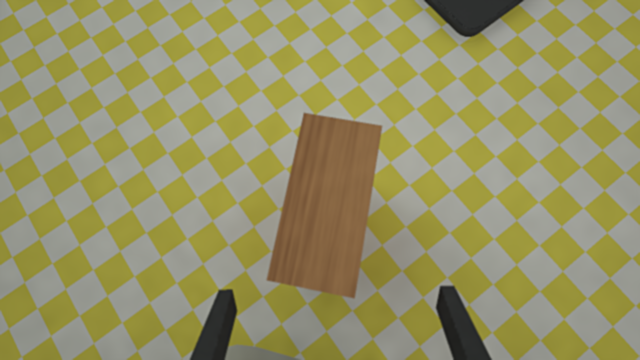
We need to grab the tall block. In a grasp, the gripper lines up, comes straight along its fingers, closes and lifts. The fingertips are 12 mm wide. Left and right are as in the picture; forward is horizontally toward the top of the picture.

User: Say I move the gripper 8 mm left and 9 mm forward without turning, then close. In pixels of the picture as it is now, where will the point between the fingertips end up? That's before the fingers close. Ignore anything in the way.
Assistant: [315, 275]

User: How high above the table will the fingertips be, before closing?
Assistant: 76 mm

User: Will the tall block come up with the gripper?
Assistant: Yes

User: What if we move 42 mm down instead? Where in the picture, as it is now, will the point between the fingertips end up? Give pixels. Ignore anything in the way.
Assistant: [334, 292]

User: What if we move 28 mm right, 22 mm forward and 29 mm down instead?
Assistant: [394, 245]

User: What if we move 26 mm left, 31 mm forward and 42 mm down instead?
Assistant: [283, 229]

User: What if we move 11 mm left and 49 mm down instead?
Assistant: [313, 291]

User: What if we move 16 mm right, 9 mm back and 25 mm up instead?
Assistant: [389, 336]

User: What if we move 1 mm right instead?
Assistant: [339, 298]
